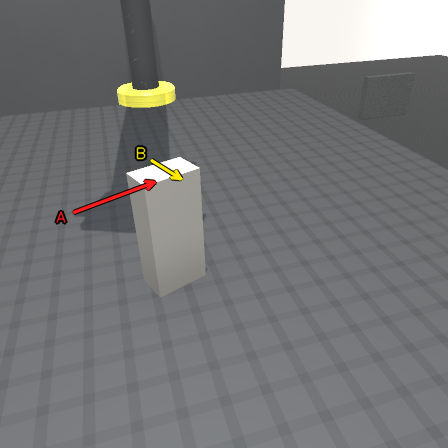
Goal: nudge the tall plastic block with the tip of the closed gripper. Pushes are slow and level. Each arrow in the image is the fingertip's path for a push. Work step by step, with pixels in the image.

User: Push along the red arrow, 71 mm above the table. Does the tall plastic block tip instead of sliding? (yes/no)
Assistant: Center of mass: [169, 228]
Path: [74, 212] to [154, 182]
The push is 71 mm up, and the edge of the base is 17 mm past the center of mass.
Tipping takes table friction over about 0.2, and most tables have more.
Answer: yes
